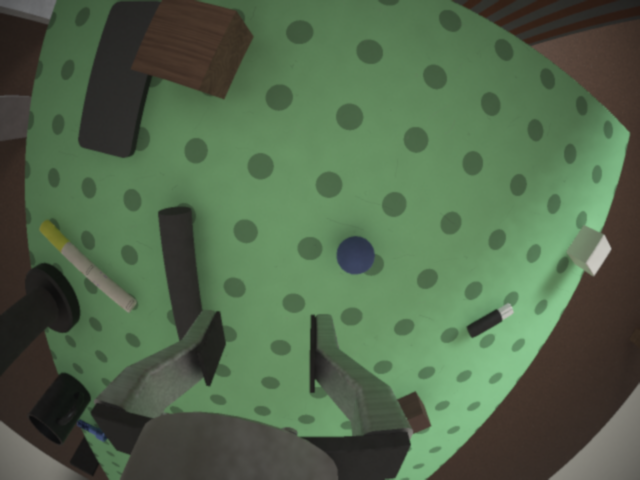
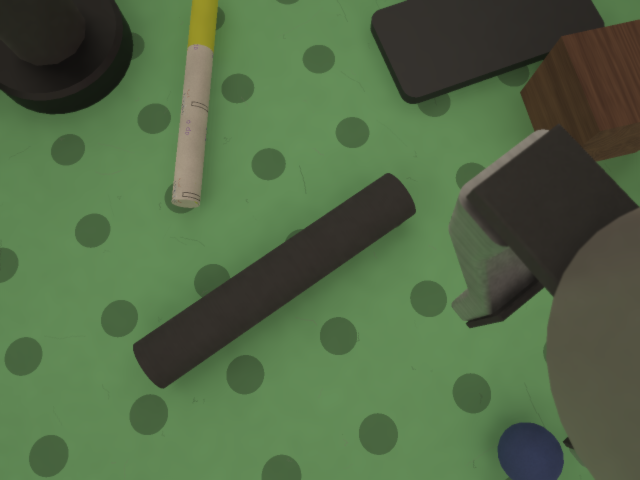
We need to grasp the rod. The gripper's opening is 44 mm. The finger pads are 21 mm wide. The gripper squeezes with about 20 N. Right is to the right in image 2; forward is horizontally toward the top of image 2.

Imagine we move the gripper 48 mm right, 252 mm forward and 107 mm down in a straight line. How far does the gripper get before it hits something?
About 182 mm
